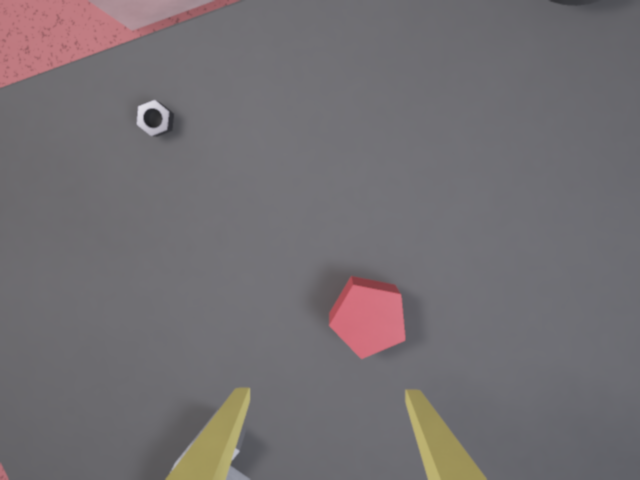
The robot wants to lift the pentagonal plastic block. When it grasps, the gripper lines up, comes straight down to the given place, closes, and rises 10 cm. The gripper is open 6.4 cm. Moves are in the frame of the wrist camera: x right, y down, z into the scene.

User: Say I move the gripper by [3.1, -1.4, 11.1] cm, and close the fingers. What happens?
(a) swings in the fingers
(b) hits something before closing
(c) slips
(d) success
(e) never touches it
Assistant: d

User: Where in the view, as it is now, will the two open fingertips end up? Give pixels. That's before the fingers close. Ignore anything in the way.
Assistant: [323, 313] and [419, 314]
